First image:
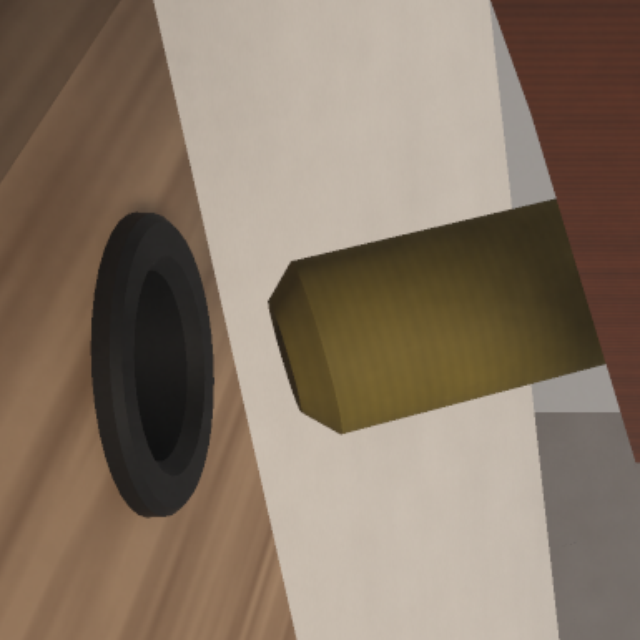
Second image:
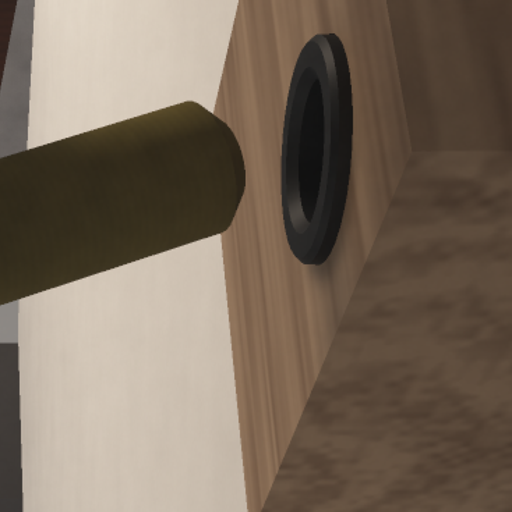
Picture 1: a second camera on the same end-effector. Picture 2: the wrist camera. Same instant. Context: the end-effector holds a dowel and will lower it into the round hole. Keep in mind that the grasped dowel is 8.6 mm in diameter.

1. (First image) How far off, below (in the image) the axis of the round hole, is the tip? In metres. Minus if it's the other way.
-0.0005
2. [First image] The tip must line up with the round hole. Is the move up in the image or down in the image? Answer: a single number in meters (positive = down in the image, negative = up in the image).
0.0005
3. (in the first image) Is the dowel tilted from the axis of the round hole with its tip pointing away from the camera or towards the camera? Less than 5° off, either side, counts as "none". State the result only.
Towards
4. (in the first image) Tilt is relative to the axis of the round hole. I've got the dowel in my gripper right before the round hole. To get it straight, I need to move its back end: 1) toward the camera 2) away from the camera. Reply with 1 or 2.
1
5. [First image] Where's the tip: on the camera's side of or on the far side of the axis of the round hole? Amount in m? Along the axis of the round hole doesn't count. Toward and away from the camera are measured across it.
Far side, 0.0007 m
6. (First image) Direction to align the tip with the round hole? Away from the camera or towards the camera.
Towards
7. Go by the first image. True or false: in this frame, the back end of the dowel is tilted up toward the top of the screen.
True
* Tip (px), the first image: (284, 356)
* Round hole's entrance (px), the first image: (171, 366)
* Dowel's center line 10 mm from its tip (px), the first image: (483, 306)
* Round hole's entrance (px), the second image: (304, 151)
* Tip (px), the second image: (223, 161)
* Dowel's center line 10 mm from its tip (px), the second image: (83, 205)
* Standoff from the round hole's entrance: 0.0053 m
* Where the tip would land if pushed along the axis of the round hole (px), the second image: (305, 161)
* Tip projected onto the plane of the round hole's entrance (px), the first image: (175, 356)
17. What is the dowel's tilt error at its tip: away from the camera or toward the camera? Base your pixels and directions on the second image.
The tip is off by 17° away from the camera.
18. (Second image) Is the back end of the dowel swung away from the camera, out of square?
No
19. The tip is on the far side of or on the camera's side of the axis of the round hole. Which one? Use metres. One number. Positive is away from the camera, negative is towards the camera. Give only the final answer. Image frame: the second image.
-0.0006
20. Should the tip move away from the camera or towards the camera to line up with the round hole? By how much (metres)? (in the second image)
Away, 0.0006 m
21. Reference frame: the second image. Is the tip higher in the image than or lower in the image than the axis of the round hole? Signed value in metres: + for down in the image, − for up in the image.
0.0006
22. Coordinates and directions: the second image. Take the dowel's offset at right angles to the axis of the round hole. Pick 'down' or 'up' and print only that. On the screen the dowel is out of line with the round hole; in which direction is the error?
down
